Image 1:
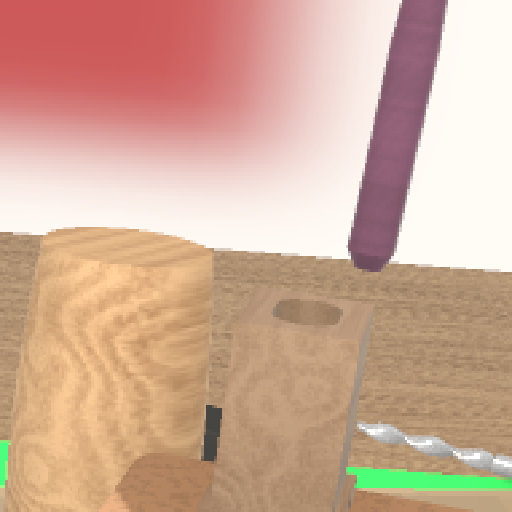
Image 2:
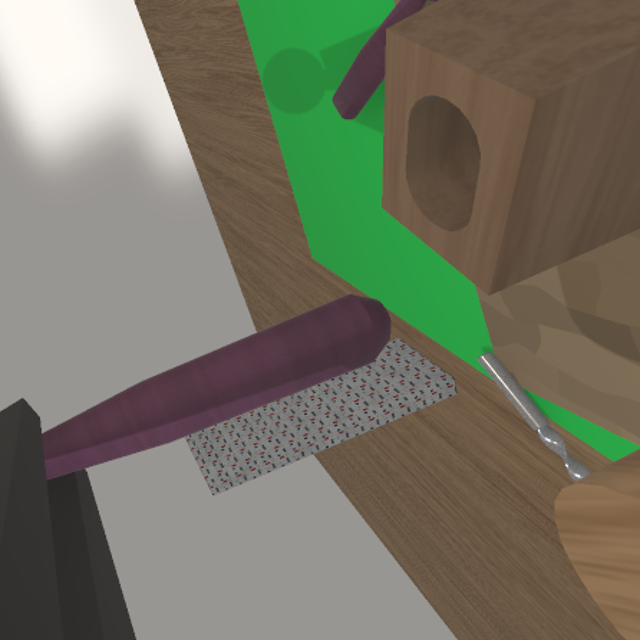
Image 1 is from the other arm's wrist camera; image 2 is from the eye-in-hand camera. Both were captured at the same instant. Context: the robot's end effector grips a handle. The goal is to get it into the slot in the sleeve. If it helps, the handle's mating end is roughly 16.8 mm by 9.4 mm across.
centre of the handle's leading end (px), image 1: [368, 266]
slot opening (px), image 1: [307, 312]
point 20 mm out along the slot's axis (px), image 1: [323, 207]
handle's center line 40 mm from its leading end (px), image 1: [409, 73]
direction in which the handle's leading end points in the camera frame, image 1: [-0.13, 0.94, 0.33]
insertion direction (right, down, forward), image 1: [-0.08, 0.94, 0.32]
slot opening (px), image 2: [439, 167]
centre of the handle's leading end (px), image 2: [381, 320]
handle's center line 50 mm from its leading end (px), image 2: [133, 421]
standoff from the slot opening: 2 mm
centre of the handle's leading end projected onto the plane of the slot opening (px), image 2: [392, 315]
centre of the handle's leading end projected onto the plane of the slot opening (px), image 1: [366, 275]

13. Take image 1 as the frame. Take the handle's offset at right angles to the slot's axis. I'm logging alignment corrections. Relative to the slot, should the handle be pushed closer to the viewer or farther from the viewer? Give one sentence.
It should be pushed closer to the viewer.

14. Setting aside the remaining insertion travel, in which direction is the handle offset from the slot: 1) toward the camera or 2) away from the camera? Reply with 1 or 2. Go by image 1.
2

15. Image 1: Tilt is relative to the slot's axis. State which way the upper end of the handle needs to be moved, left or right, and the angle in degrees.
Left, 3 degrees

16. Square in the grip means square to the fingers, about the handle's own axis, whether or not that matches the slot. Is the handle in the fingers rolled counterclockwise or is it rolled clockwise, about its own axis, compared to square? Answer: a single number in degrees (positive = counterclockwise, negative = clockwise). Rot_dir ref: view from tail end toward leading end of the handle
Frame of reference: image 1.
-21

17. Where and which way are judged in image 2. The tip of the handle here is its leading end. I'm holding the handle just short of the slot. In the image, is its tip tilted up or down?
Down

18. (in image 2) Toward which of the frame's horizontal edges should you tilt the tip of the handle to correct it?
Toward the top edge
